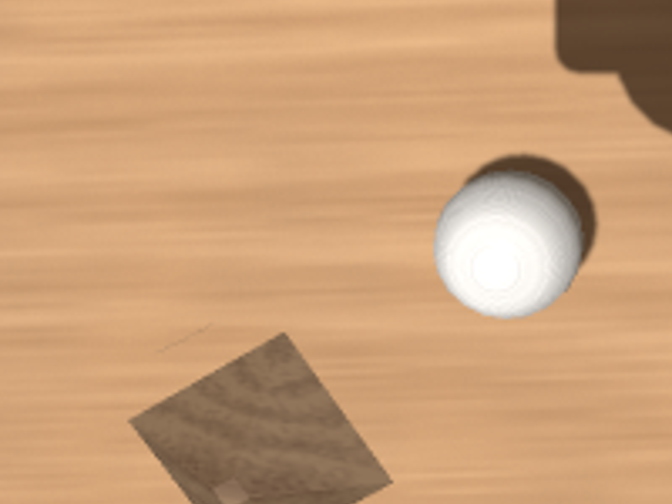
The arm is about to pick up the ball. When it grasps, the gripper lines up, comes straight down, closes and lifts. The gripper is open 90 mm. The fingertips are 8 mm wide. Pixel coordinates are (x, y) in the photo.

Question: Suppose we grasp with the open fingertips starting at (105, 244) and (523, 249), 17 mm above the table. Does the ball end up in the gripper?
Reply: No
